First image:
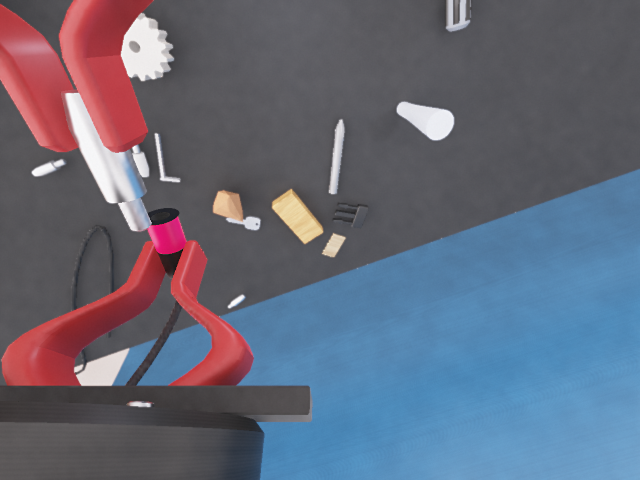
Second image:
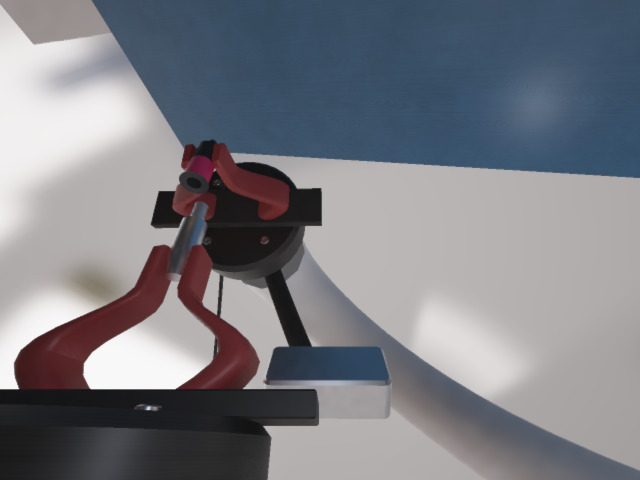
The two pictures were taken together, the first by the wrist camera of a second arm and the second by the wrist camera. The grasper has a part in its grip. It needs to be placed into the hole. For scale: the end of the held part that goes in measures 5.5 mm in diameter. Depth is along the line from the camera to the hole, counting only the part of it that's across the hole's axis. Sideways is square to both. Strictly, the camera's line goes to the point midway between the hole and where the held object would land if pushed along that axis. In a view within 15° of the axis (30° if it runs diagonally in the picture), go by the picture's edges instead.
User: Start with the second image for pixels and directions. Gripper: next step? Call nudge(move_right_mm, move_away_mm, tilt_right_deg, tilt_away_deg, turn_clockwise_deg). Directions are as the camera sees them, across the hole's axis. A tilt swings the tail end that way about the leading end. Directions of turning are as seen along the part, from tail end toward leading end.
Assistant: nudge(-6.1, -8.1, -1, -1, 0)
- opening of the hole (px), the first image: [160, 216]
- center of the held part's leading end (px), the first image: [142, 227]
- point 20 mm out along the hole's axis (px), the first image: [137, 156]
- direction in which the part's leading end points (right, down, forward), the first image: [-0.01, 0.80, 0.60]
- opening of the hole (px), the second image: [194, 183]
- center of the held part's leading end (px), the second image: [202, 204]
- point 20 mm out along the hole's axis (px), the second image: [177, 218]
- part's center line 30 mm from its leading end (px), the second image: [180, 263]
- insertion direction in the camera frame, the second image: [0.01, -0.77, 0.63]
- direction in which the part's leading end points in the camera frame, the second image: [0.00, -0.79, 0.61]
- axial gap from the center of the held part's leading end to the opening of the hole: 0.0020 m
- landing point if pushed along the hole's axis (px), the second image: [203, 201]
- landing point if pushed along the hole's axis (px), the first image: [144, 233]
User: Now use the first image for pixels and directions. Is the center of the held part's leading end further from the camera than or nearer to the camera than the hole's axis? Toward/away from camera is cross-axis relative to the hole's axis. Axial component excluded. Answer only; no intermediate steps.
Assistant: nearer
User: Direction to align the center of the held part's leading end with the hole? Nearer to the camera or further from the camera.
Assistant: further
